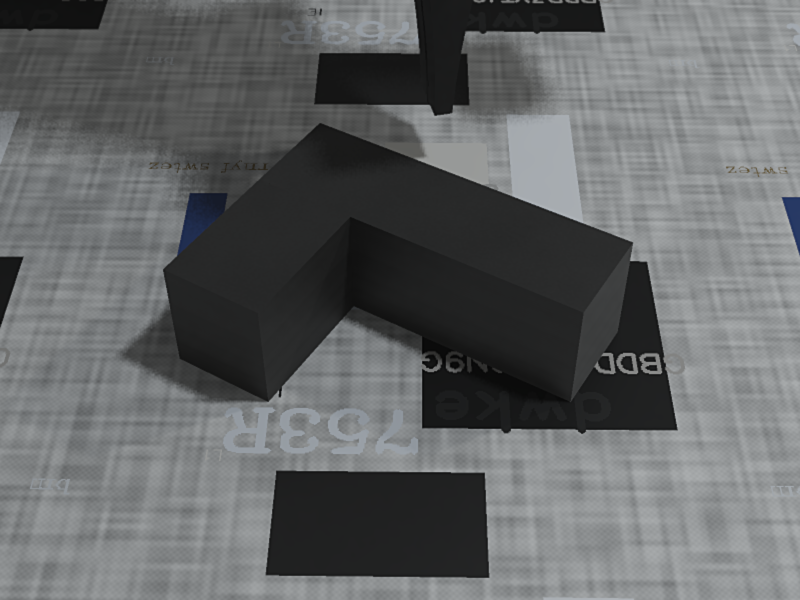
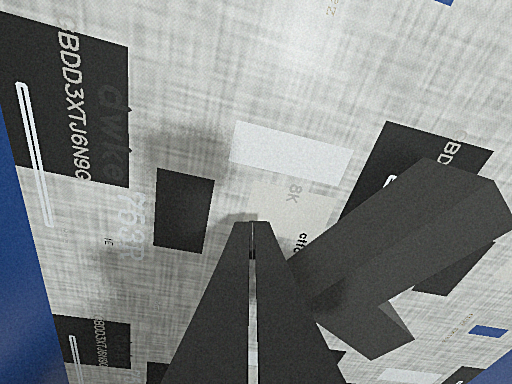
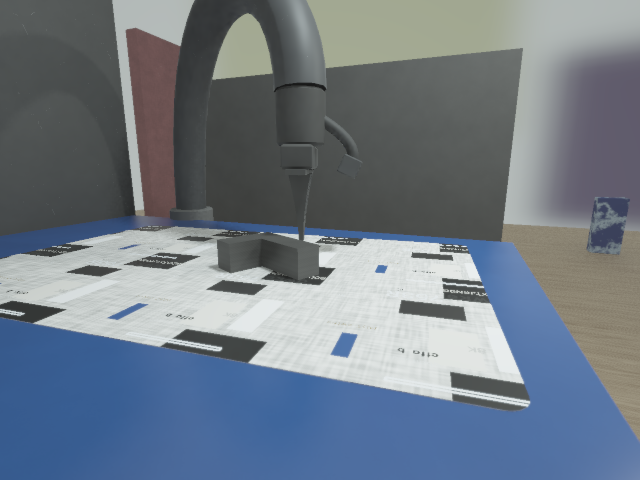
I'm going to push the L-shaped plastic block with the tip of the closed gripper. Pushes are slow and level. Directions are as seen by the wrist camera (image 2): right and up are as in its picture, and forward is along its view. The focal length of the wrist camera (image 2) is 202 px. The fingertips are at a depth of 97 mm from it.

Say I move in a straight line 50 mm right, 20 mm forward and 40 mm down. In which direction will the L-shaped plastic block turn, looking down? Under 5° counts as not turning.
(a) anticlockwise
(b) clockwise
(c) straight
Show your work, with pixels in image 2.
The push goes from [252, 225] to [340, 289].
In image 2, it goes mostly right.
The center of mass is at [370, 267].
The push's line passes below the center of mass.
Pushing right, below the center of mass, turns it counterclockwise.
Answer: a

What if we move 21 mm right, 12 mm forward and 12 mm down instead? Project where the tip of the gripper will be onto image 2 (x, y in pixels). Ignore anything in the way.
[290, 244]

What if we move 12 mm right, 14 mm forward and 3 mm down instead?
[275, 225]

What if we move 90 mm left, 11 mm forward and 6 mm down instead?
[83, 233]

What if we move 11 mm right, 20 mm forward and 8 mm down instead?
[272, 233]

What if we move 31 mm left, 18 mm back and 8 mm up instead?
[171, 211]
